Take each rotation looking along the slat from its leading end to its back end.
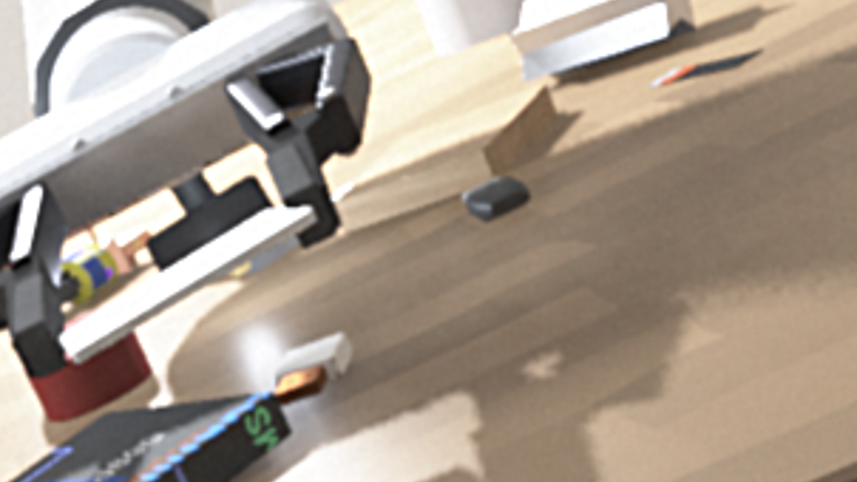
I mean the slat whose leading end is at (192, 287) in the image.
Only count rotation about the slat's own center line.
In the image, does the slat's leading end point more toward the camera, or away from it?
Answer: toward
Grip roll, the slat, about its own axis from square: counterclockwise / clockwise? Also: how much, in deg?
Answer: 4.0° counterclockwise
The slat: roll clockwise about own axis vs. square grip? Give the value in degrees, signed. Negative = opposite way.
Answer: -4.0
